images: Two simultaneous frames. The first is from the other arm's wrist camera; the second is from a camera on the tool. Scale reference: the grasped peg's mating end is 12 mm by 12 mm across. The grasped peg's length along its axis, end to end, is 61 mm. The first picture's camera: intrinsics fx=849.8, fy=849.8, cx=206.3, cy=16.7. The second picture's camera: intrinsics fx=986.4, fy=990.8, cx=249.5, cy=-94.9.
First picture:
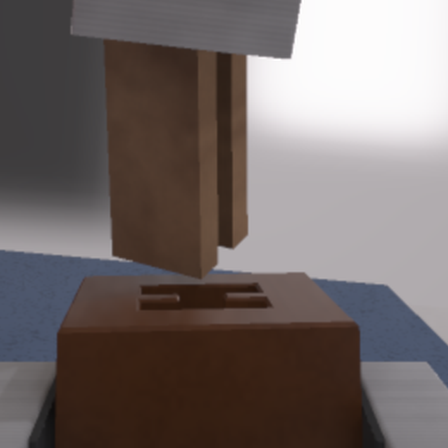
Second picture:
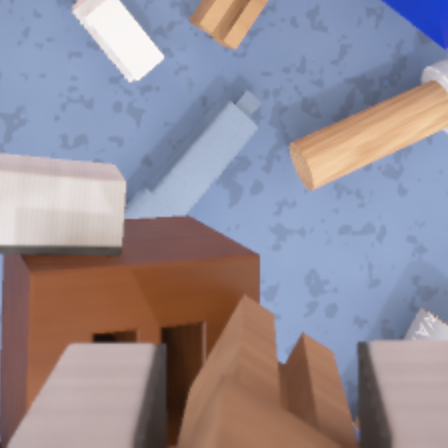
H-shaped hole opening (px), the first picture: [201, 295]
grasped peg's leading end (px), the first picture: [181, 245]
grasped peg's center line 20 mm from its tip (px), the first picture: [178, 86]
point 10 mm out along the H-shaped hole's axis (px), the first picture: [201, 199]
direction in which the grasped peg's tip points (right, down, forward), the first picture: [0.01, 0.98, 0.21]
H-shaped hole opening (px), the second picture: [149, 389]
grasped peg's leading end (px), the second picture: [261, 370]
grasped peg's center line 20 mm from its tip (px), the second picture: [262, 430]
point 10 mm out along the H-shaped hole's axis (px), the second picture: [171, 419]
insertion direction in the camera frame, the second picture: [-0.32, 0.15, 0.94]
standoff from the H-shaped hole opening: 3.5 mm
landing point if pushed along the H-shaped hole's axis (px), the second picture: [251, 361]
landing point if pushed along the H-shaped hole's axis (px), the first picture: [181, 275]

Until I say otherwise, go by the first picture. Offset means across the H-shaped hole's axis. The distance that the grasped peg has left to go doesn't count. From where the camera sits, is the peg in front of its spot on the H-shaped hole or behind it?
behind

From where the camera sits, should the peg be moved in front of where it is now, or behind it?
in front

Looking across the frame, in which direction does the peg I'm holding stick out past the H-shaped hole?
To the left.

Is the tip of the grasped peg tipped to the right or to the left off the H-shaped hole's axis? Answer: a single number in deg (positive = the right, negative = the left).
0.7

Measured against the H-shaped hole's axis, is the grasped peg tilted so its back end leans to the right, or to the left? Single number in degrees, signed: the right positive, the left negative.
-0.7

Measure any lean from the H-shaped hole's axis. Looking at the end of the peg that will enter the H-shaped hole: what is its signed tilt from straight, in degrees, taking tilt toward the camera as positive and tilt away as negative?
-19.4°

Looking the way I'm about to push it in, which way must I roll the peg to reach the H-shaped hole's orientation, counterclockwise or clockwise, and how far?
Counterclockwise, 31.8°.

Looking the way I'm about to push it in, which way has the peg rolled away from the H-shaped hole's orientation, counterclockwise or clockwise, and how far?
Clockwise, 31.8°.
